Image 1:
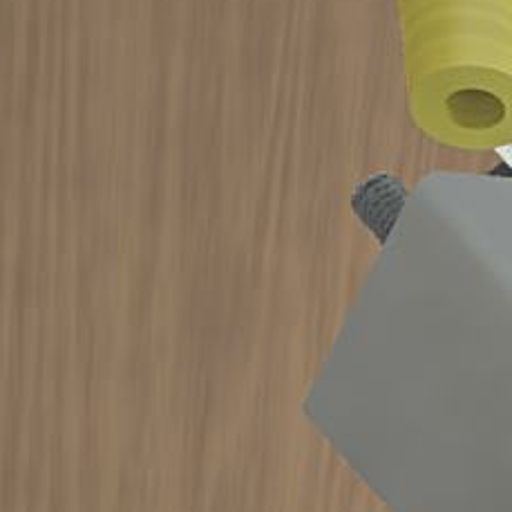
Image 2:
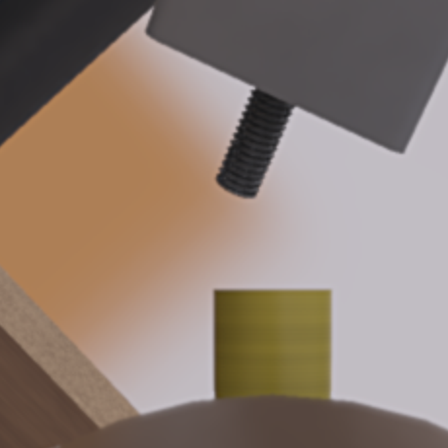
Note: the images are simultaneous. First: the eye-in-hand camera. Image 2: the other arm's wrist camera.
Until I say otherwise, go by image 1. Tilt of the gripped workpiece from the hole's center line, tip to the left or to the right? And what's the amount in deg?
Left, 32.4 deg
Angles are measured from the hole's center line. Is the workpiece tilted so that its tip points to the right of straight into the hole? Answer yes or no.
no
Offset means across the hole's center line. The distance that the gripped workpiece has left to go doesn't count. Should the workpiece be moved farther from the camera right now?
Yes
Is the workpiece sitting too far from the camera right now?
No
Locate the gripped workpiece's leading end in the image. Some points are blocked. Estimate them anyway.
(373, 192)
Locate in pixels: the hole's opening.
(474, 109)
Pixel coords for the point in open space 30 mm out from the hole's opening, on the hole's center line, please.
(500, 348)
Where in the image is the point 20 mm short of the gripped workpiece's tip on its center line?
(488, 325)
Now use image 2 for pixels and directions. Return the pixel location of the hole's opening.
(272, 289)
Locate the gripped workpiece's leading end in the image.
(235, 188)
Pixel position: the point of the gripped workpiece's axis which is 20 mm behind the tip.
(298, 38)
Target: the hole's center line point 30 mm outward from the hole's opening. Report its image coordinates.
(272, 28)
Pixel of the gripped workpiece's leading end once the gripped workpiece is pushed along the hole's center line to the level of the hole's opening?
(236, 289)
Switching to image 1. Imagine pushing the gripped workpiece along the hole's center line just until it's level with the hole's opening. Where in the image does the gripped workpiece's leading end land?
(363, 87)
